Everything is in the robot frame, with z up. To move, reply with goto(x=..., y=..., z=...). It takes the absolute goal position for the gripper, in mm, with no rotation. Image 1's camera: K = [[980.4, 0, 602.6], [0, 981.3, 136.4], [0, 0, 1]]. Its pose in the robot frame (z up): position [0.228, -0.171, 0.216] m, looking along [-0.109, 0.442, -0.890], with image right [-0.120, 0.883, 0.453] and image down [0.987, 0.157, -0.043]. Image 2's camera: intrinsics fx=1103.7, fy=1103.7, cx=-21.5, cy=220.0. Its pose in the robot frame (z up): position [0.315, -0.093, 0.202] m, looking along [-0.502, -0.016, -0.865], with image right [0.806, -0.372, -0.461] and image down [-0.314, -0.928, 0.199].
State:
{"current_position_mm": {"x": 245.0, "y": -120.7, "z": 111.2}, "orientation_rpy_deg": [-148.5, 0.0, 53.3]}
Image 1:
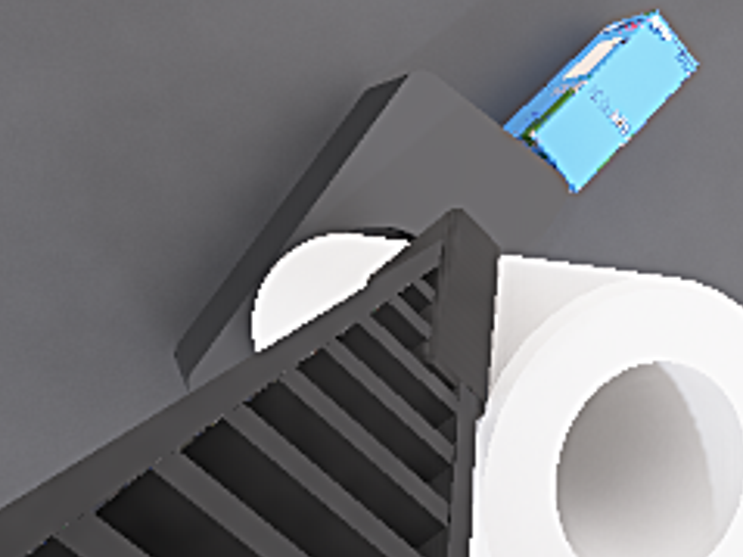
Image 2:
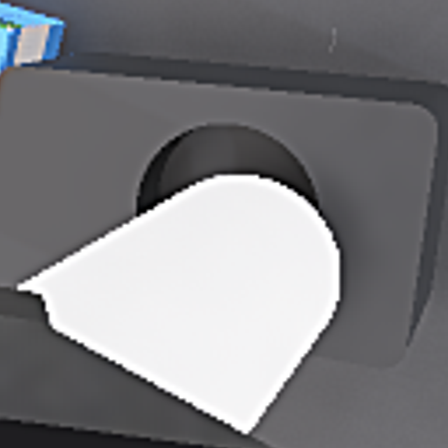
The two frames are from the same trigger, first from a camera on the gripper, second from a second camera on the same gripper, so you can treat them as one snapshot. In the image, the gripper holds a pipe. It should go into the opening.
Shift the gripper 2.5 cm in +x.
goto(x=270.0, y=-120.7, z=111.2)
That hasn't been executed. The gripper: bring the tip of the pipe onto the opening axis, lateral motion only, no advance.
goto(x=242.8, y=-111.2, z=111.2)
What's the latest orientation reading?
[-148.5, 0.0, 53.3]
